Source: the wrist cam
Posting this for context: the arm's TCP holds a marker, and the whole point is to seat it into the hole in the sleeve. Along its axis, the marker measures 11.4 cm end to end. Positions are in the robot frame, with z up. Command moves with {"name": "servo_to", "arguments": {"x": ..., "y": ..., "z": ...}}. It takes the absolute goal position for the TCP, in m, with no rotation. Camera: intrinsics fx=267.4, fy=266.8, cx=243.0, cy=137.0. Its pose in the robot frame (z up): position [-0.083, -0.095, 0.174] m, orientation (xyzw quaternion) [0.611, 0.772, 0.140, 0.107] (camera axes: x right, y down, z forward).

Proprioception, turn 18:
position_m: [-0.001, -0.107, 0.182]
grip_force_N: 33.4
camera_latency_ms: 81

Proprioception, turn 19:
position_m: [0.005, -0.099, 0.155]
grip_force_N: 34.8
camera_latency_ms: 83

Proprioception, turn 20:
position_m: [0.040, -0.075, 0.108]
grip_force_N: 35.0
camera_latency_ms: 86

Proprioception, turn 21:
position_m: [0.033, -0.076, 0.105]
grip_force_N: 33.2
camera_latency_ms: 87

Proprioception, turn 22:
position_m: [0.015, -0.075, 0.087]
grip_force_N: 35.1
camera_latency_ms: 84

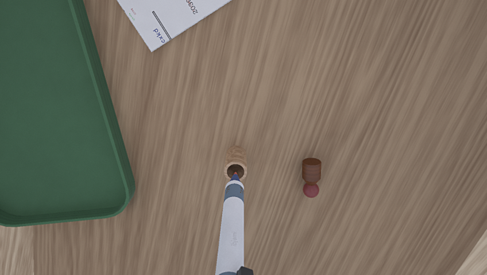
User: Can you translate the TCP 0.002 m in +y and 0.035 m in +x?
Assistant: {"name": "servo_to", "arguments": {"x": 0.050, "y": -0.073, "z": 0.087}}
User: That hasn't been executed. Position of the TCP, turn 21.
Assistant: [0.033, -0.076, 0.105]
